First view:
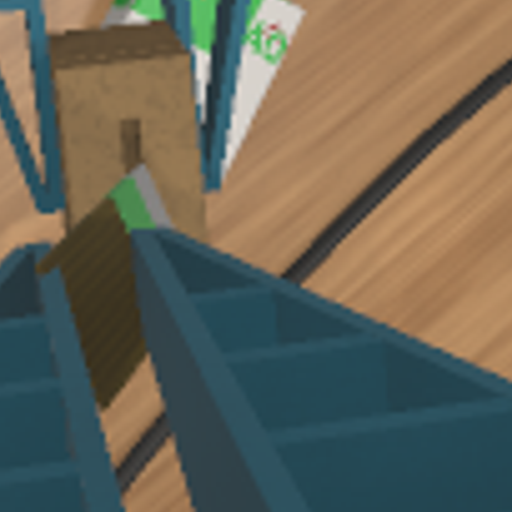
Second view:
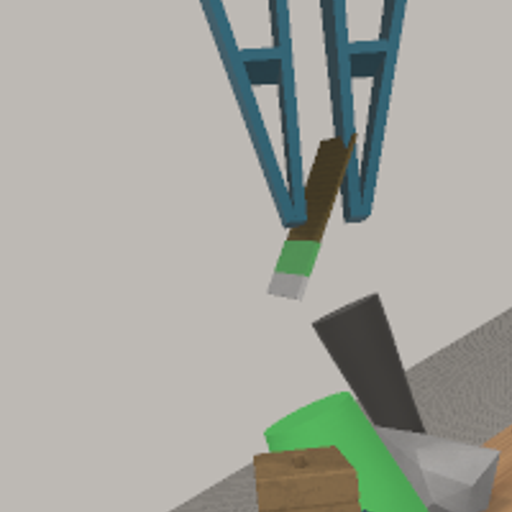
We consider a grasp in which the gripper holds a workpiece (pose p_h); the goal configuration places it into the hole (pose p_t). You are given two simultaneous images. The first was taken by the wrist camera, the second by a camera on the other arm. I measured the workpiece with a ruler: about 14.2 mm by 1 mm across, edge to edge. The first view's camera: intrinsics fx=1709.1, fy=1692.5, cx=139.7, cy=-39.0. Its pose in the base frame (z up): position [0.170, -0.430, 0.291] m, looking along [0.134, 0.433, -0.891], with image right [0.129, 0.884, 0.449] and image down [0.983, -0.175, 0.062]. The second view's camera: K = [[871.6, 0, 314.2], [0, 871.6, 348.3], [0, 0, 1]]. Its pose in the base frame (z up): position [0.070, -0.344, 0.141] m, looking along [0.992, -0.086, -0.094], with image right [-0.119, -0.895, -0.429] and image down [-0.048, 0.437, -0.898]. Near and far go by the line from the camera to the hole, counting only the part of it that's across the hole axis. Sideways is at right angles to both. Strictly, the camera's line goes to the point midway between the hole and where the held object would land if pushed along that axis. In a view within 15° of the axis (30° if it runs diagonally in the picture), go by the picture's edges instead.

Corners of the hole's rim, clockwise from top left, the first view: (119,121), (137,118), (150,240), (132,242)

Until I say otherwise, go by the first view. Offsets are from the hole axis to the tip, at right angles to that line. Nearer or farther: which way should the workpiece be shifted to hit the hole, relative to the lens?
Farther

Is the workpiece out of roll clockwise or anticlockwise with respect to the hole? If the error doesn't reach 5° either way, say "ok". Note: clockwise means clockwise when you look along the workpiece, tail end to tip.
Anticlockwise
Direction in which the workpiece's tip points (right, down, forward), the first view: [0.31, -0.19, 0.93]
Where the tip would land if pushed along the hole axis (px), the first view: (135,154)
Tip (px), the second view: (283,296)
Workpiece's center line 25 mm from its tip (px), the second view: (330,160)

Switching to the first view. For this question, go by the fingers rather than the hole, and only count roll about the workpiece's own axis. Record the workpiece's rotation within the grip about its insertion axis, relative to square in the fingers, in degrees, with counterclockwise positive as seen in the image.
+19.4°

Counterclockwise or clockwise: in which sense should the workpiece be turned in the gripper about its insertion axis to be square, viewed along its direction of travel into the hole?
Clockwise
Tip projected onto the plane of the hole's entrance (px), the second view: (299,464)
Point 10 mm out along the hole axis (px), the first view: (145,205)

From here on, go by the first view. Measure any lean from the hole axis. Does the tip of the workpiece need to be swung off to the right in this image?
No.
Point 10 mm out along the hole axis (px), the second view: (294,405)
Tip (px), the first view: (167,227)
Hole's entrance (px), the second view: (300,460)
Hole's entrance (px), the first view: (135,181)
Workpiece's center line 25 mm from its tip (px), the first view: (86,319)
